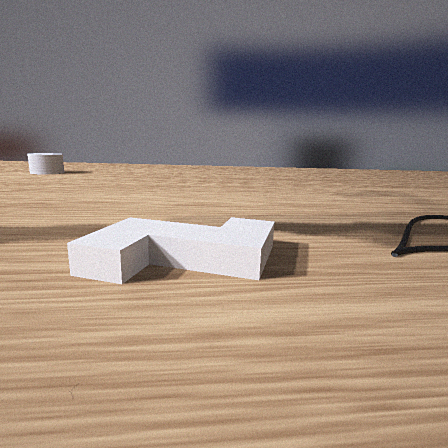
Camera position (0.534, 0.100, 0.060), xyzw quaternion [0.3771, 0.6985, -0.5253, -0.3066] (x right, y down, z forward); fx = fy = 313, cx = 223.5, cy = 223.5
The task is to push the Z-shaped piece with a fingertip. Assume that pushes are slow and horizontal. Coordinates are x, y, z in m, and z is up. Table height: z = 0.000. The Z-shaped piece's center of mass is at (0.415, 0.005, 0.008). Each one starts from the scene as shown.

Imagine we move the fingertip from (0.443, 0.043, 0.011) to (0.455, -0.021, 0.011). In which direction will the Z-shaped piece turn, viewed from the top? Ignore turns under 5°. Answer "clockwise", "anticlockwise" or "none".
clockwise

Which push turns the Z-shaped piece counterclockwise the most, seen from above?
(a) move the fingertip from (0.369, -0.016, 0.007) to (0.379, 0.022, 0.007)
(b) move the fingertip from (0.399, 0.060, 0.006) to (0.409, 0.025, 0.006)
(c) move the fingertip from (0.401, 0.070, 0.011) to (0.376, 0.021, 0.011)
(c)

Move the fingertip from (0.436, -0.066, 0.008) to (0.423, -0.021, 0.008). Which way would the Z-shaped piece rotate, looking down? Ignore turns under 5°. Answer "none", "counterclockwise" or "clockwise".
none
